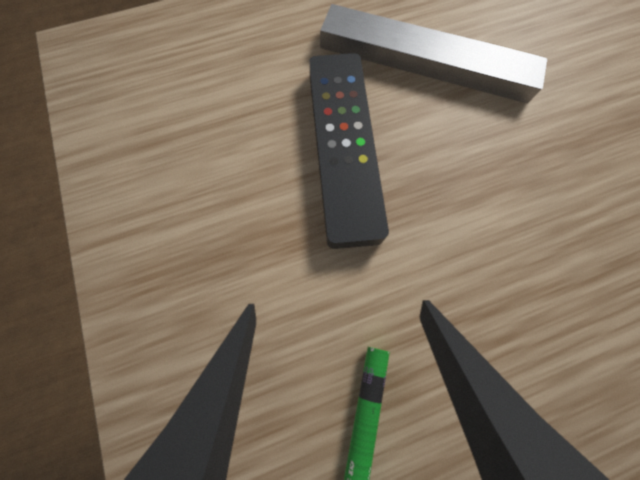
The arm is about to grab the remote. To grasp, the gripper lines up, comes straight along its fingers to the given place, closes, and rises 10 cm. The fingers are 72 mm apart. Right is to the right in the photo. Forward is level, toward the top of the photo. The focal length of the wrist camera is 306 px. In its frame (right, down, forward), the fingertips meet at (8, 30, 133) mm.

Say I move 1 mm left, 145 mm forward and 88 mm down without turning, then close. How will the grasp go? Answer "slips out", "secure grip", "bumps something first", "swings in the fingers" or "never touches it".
bumps something first

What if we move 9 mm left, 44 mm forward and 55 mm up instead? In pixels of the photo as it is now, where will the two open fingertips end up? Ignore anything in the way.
(198, 149) and (437, 147)

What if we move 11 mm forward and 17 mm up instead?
(249, 280) and (432, 277)
